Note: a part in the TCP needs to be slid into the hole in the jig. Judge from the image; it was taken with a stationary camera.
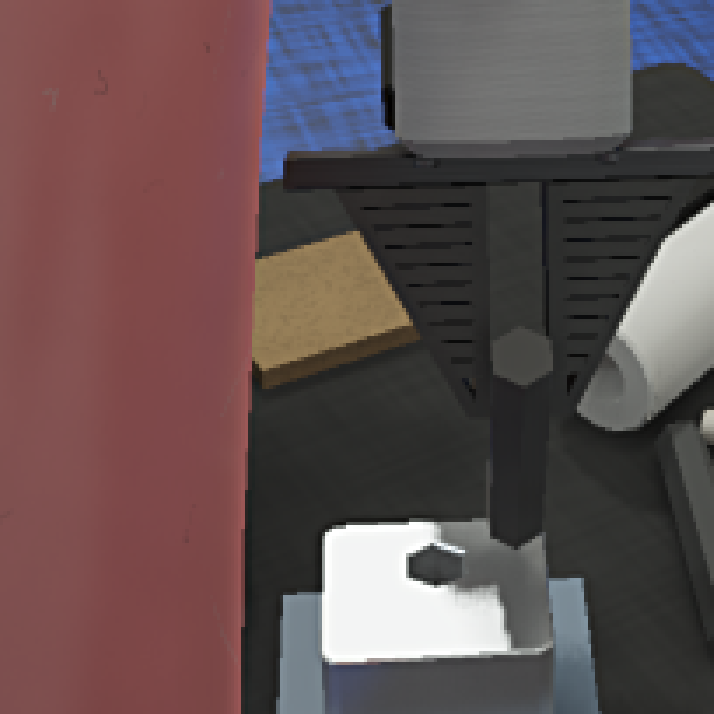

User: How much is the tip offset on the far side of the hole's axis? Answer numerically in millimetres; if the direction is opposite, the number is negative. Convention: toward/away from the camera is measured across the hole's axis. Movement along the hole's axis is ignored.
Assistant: 2

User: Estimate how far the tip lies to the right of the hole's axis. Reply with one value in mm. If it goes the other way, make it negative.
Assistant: 17

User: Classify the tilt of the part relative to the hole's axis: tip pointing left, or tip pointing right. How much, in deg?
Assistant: left, 0.5 deg

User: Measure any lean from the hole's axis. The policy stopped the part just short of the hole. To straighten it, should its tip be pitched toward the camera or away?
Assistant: Its tip should be pitched toward the camera.
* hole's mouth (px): (435, 564)
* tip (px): (515, 521)
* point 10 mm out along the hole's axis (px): (435, 528)
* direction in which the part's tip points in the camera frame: [-0.07, 0.60, 0.80]
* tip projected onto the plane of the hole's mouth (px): (515, 557)
